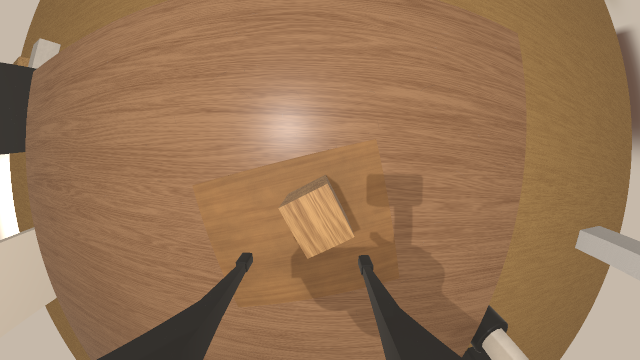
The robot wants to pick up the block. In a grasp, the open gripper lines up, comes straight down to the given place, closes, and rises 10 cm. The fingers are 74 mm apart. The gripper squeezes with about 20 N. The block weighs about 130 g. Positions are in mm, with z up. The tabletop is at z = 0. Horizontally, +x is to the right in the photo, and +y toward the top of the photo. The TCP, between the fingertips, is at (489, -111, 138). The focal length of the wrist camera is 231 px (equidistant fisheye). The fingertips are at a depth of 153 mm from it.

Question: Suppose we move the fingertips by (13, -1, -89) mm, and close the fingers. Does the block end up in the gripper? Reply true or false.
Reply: true

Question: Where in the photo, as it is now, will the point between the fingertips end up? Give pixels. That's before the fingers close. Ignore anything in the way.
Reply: (322, 221)

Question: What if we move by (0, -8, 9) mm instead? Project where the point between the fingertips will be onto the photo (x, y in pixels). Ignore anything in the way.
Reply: (304, 275)

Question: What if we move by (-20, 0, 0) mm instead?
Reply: (276, 259)
